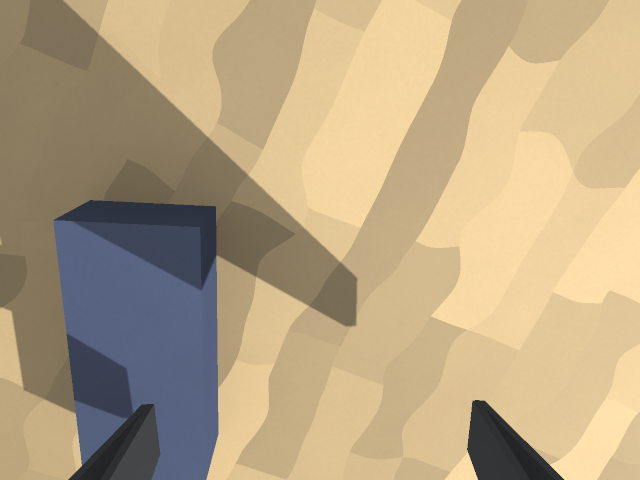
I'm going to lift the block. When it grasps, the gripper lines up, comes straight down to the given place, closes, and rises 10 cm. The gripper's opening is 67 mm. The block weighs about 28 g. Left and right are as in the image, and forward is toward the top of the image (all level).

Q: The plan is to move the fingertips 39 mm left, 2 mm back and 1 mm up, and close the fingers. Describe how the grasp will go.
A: The fingers miss it, and close on air.

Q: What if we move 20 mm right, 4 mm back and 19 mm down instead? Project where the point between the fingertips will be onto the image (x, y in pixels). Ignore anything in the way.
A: (393, 389)

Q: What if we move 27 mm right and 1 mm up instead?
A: (443, 429)

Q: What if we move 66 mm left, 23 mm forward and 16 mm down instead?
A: (26, 301)
